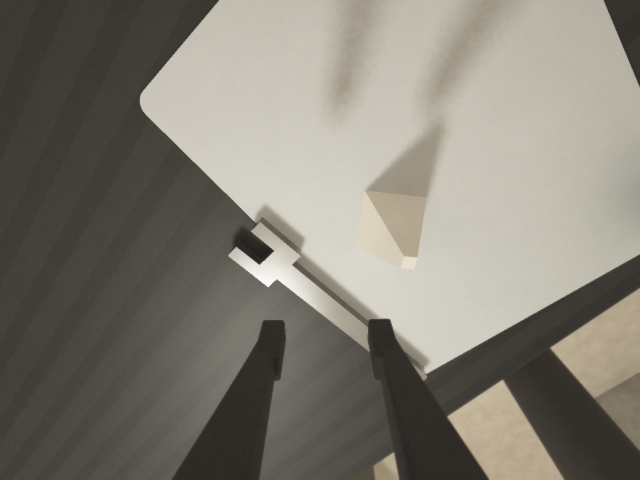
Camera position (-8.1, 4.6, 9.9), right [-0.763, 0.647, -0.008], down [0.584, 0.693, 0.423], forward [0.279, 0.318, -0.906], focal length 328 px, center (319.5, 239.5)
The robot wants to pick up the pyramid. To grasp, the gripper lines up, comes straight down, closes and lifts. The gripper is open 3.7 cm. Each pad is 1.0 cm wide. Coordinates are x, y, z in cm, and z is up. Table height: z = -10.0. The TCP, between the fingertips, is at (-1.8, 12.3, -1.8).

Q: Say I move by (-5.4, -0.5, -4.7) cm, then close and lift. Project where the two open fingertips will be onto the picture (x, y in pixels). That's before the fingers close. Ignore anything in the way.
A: (363, 213) and (434, 212)

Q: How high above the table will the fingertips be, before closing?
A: 3.5 cm

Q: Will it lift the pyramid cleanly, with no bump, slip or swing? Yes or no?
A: No
